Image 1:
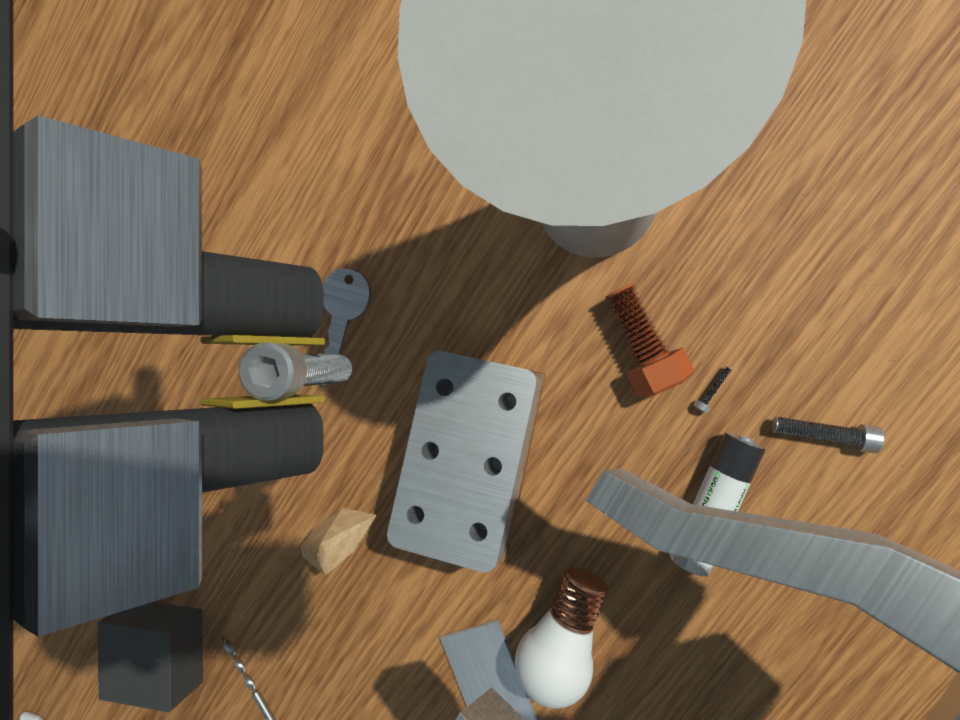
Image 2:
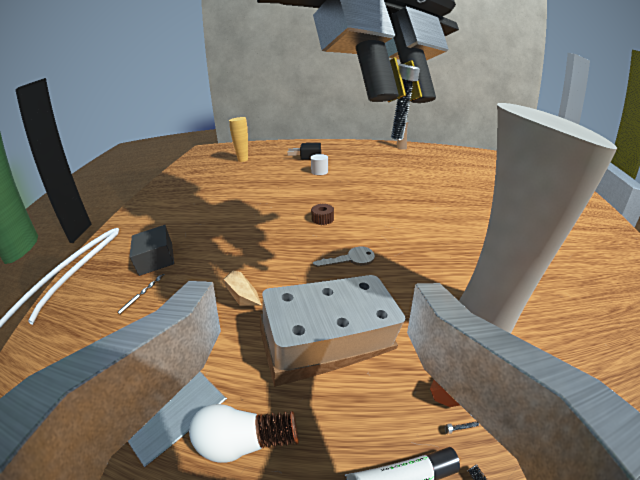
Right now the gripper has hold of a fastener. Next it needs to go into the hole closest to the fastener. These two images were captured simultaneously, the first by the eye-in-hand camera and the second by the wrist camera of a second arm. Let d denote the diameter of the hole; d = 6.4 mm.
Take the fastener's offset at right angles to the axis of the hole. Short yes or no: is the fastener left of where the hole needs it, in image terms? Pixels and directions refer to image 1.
Yes
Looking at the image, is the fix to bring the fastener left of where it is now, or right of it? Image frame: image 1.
The fix is to bring it right.
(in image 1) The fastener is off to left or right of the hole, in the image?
Left
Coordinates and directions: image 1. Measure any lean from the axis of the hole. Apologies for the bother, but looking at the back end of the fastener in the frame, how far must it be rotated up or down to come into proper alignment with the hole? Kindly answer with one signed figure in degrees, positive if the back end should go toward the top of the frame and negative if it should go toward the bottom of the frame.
+5°
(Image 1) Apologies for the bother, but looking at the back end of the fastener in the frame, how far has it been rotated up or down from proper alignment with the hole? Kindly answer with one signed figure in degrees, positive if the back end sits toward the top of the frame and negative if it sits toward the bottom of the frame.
-5°
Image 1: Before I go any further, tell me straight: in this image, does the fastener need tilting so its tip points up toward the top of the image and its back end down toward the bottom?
No
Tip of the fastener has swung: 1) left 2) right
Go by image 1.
1
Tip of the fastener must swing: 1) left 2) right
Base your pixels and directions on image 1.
2
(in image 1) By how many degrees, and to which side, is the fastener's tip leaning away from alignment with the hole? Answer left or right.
3 degrees, left
